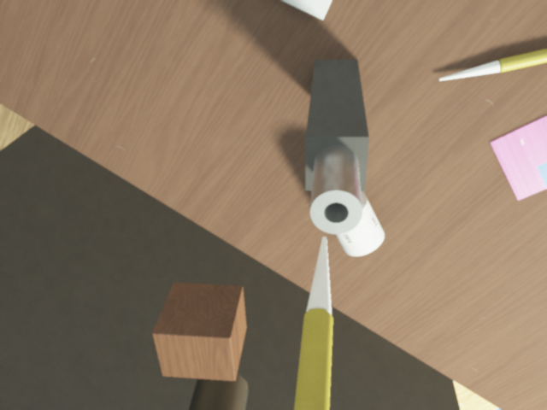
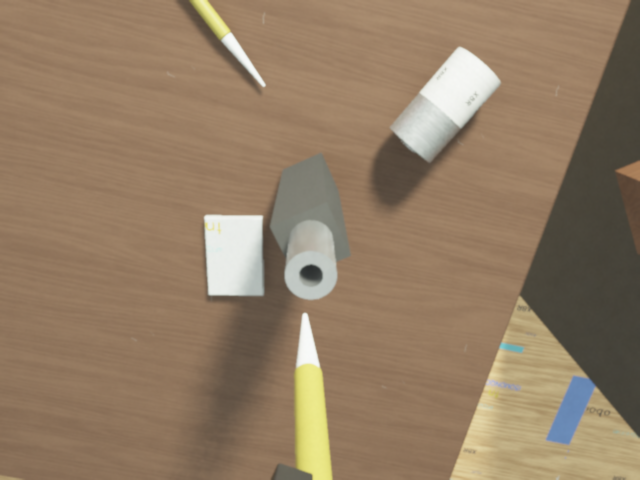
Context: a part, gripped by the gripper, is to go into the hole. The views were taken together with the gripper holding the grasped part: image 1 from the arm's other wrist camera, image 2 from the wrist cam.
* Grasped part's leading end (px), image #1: [324, 238]
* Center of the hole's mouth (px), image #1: [336, 212]
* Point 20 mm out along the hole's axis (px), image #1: [336, 244]
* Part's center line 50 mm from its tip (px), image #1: [315, 357]
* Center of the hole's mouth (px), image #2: [310, 275]
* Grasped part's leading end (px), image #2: [304, 315]
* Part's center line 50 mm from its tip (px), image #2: [309, 403]
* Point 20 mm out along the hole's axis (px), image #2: [311, 297]
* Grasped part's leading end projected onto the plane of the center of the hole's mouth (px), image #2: [305, 289]
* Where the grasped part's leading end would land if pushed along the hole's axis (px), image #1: [325, 203]
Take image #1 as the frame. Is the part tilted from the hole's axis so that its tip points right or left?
Right
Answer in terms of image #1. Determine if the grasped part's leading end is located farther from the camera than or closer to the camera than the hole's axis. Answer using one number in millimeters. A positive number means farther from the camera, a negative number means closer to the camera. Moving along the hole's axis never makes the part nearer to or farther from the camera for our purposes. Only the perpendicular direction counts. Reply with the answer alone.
-4
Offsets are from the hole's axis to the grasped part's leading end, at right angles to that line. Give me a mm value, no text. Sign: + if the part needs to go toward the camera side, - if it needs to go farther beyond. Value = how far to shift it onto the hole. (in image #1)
-4
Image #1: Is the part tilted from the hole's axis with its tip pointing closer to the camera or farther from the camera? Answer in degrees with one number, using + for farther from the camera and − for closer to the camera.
-1
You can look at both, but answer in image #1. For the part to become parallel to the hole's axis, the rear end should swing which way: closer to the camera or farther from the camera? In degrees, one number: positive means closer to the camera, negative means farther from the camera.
1
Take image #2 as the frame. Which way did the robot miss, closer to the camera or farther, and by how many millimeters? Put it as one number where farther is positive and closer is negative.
+6 mm
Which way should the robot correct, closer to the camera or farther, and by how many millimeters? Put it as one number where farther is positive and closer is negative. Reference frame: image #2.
-6 mm
